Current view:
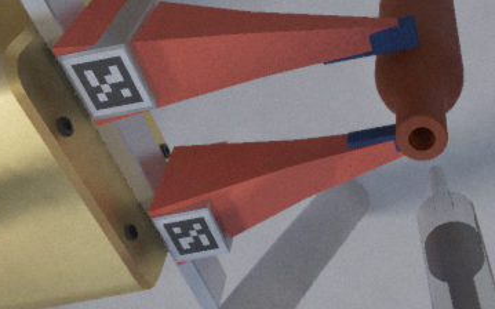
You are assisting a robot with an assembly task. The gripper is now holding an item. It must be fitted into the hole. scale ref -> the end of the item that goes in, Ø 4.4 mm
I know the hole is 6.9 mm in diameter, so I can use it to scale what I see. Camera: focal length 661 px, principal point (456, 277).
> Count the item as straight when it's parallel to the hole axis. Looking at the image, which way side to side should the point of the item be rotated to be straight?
Right

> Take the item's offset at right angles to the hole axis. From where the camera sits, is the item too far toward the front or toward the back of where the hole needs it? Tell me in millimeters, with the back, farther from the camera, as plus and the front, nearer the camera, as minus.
+2.8 mm

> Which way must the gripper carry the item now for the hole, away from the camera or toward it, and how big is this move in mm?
Toward the camera, 2.8 mm.

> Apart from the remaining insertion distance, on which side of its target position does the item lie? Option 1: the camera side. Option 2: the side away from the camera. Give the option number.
2

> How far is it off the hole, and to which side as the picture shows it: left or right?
3.0 mm to the right

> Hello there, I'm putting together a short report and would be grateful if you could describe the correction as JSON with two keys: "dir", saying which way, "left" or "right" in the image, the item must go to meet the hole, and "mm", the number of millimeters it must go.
{"dir": "left", "mm": 3.0}
